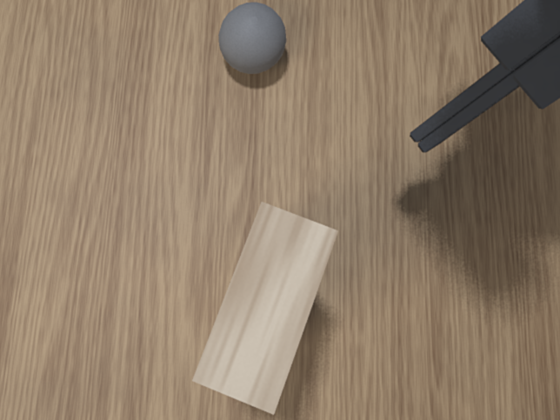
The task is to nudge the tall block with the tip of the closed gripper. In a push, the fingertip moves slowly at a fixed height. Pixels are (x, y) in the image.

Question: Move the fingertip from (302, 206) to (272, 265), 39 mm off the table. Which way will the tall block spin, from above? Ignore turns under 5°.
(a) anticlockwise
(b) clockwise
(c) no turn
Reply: c
